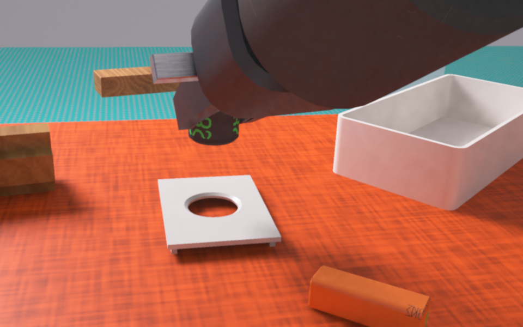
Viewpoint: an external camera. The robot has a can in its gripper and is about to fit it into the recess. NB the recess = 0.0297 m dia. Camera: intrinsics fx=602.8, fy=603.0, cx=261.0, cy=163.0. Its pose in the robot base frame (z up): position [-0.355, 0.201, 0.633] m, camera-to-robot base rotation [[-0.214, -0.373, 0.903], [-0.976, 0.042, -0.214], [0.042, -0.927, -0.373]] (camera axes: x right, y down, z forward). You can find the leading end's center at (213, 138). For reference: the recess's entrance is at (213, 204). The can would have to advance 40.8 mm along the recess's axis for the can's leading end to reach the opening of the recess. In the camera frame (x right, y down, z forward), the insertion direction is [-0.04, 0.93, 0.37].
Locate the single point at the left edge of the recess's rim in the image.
(187, 204)
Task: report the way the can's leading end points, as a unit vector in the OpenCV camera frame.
[-0.04, 0.93, 0.37]
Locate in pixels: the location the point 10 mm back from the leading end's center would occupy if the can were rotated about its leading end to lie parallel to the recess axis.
(213, 121)
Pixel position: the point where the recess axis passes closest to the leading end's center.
(213, 138)
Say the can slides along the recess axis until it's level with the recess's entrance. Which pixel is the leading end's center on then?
(212, 203)
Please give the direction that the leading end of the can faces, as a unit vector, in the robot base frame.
[0.00, 0.00, -1.00]
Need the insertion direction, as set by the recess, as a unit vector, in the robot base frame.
[0.00, 0.00, -1.00]
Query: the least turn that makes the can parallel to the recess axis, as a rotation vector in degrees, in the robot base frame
[0, 0, 0]
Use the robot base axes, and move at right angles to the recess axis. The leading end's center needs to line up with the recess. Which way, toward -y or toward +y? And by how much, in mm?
0 mm
